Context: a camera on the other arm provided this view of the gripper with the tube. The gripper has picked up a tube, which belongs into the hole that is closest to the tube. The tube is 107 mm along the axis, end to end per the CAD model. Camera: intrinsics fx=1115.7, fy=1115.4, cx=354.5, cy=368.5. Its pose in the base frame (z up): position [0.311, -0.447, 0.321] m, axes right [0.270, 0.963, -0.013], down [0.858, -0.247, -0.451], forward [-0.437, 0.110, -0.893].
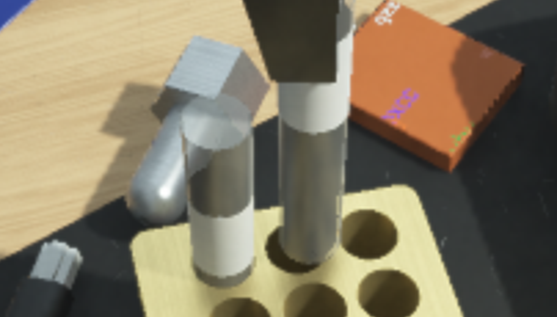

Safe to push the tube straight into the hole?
Not yet. Tilt the tube's tail end 2.3 degrees towards the camera, pivoting on its tip. Shift the tube 3.7 mm left. Then slide it straight in.
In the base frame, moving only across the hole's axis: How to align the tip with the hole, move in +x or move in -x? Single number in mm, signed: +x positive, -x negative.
-1.1
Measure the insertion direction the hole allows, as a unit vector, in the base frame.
[0.00, -0.09, -1.00]
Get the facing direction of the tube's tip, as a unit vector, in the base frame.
[0.05, -0.08, -1.00]
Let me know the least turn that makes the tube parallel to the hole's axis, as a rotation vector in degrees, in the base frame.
[-1, 3, 0]
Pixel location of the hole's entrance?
(296, 247)
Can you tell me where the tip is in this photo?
(310, 241)
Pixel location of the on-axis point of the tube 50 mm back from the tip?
(313, 116)
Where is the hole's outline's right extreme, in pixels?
(327, 249)
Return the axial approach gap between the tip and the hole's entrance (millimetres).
3.5 mm
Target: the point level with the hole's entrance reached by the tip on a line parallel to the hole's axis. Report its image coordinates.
(309, 248)
